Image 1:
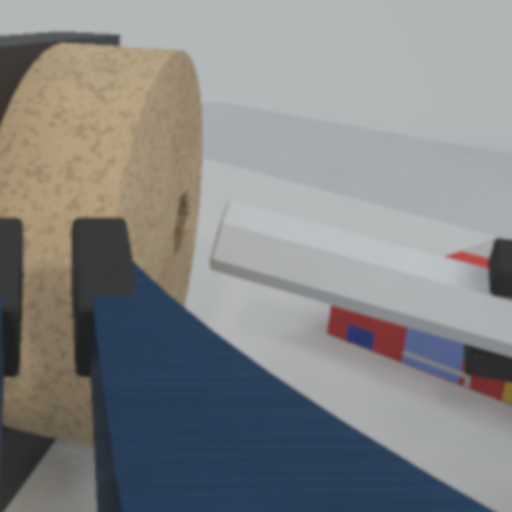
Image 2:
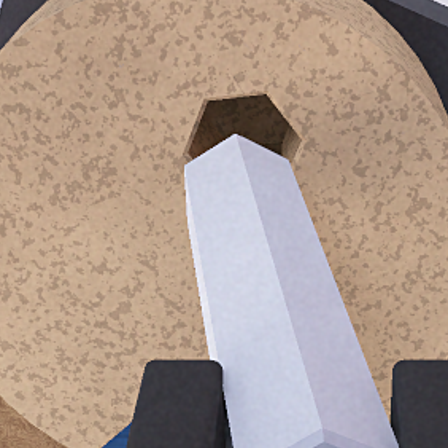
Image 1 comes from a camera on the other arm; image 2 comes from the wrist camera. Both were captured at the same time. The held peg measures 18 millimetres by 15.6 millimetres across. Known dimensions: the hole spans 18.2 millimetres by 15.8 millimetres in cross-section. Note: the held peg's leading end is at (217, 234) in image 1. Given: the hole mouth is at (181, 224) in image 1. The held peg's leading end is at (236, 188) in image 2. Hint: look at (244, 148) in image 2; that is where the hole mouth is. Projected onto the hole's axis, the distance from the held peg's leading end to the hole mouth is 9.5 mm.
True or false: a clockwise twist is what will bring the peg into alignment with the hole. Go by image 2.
True
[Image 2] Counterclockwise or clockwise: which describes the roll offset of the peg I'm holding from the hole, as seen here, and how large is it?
Counterclockwise, 23.2°.
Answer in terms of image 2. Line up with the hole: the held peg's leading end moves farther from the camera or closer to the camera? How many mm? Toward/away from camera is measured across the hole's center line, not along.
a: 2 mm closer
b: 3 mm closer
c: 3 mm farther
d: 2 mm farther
b
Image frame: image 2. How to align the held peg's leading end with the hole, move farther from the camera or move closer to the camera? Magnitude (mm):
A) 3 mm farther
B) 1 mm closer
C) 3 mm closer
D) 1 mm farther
C
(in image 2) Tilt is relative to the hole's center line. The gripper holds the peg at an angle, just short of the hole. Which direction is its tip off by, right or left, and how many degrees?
Left, 9.2 degrees
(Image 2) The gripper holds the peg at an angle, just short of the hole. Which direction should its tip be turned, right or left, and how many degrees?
Right, 9.2 degrees
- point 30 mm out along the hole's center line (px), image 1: (305, 241)
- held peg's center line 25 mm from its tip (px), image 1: (320, 263)
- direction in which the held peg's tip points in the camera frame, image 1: [-0.93, -0.27, 0.25]
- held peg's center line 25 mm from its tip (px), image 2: (256, 263)
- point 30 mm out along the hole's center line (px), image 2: (233, 225)
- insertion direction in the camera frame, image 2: [0.00, -0.52, 0.85]
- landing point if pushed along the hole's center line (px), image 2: (240, 166)
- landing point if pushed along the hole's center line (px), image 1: (179, 229)
